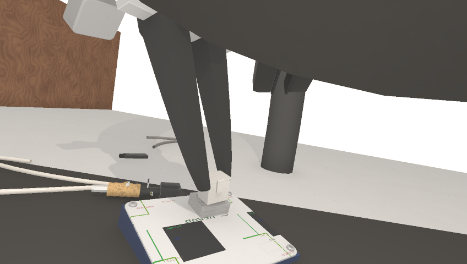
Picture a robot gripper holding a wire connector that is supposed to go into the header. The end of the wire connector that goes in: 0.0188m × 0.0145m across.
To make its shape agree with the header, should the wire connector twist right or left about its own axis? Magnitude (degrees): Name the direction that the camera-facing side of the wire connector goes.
0°
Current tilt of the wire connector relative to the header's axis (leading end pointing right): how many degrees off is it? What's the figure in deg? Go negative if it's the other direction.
9
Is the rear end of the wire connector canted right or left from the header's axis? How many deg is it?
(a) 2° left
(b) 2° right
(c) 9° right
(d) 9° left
d
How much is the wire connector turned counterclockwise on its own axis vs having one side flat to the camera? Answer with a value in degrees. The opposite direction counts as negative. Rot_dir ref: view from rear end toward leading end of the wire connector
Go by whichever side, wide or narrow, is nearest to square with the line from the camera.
35
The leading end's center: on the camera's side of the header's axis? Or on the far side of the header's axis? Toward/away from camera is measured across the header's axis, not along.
camera's side
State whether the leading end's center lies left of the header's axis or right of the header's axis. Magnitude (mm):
right, 2 mm
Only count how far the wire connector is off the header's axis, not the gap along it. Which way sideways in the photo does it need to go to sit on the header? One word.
left
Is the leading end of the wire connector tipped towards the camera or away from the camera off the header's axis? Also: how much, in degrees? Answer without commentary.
away, 1°
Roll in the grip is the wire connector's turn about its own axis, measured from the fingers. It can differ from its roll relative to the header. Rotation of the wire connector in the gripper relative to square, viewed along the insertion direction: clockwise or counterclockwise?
Clockwise
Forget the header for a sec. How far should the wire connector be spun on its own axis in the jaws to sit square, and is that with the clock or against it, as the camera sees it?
23 degrees against the clock
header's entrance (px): (210, 198)
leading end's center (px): (212, 198)
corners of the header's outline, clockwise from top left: (195, 194), (215, 192), (225, 202), (205, 204)
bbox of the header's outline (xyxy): [195, 192, 225, 204]
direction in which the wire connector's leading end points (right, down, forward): [-0.11, 0.97, 0.23]
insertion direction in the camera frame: [-0.25, 0.94, 0.21]
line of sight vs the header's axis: 63°
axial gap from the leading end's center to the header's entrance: 2 mm
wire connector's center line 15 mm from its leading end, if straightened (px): (217, 181)
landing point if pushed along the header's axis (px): (212, 200)
